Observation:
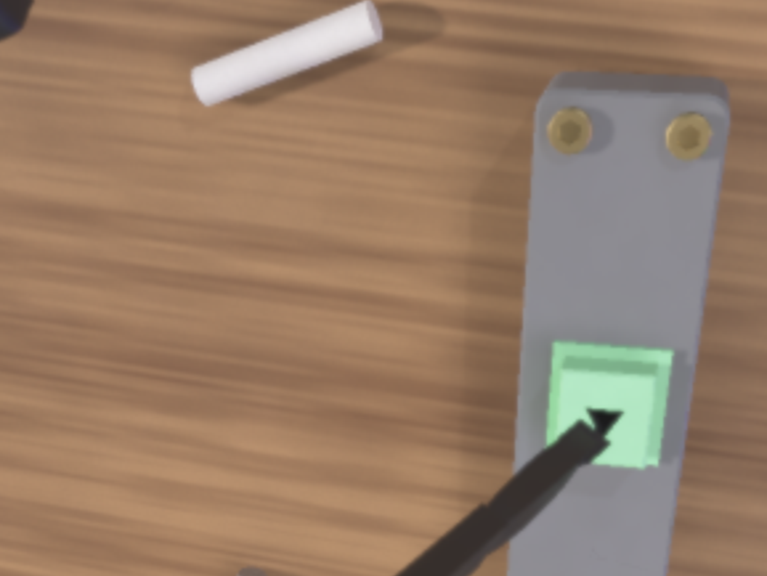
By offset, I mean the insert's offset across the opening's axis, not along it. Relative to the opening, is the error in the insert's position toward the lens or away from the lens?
Toward the lens
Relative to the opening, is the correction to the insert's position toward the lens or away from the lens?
Away from the lens
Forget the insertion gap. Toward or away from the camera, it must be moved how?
Away from the camera
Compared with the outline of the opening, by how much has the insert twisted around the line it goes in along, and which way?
Clockwise, 28°.
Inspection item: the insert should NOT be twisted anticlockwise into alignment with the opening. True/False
False
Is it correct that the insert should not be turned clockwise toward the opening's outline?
Yes
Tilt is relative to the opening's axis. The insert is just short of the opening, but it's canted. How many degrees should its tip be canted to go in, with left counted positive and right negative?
+18°
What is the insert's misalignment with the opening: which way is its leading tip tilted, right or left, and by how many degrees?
Right, 18 degrees
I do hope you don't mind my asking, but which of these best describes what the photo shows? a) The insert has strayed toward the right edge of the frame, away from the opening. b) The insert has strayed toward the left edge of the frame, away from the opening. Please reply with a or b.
b
